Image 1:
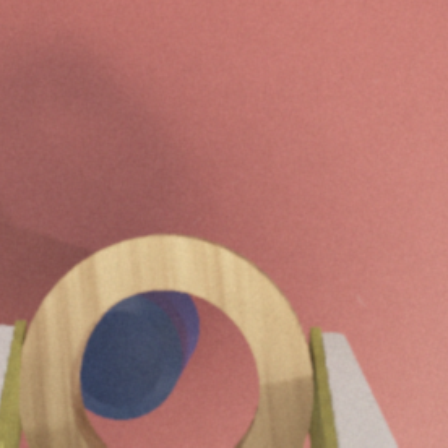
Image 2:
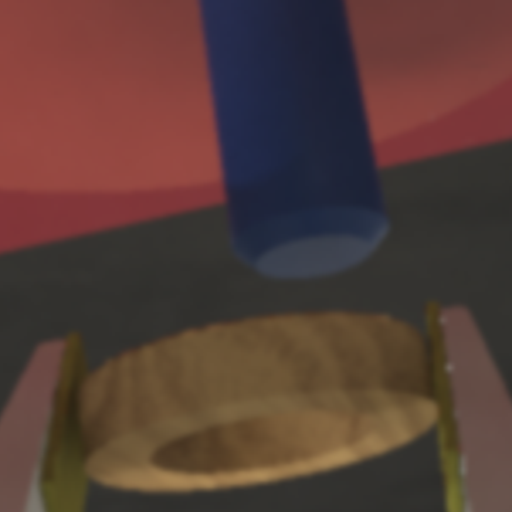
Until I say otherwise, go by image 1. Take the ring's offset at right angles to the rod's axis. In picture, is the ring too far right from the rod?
Yes
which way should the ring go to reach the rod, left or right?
left
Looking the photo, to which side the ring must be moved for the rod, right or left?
Left
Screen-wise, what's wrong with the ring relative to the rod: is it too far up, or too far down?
It's too far down on the screen.
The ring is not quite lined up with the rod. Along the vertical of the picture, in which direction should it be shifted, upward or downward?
Upward
